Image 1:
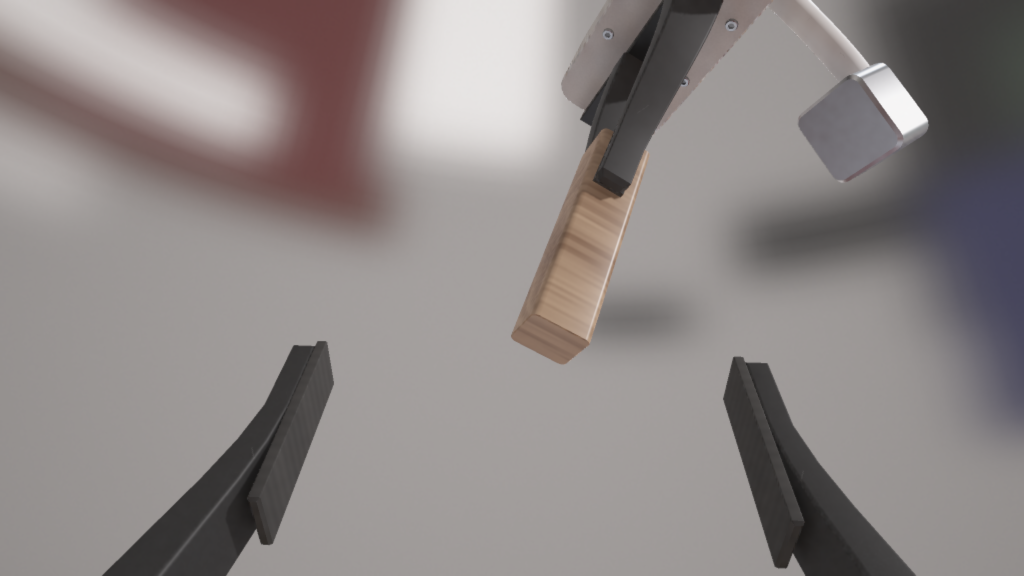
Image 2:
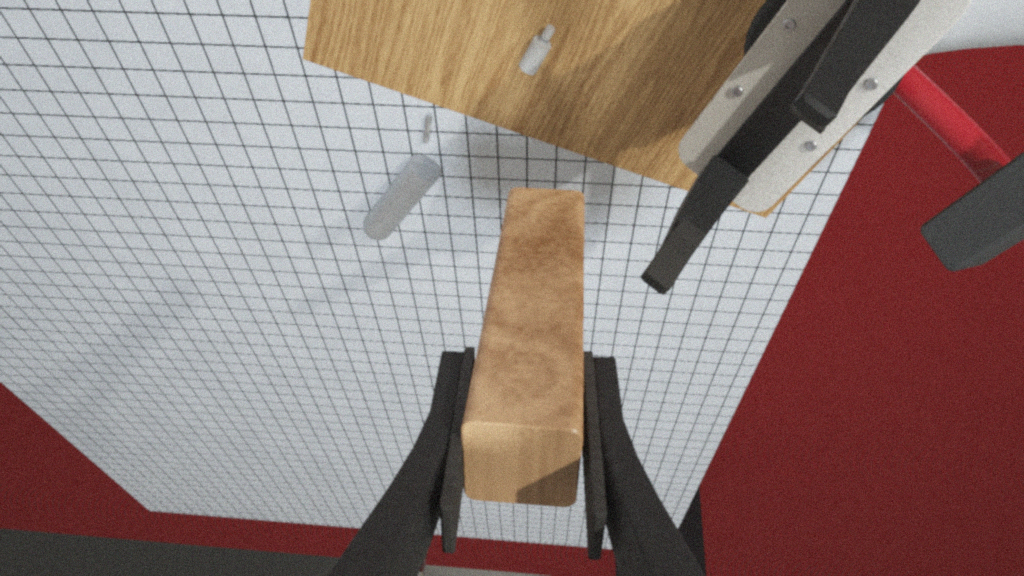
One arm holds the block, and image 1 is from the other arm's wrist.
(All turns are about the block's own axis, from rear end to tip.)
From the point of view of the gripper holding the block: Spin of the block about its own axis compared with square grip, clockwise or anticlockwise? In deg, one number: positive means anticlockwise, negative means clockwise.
0

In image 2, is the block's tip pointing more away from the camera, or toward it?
away
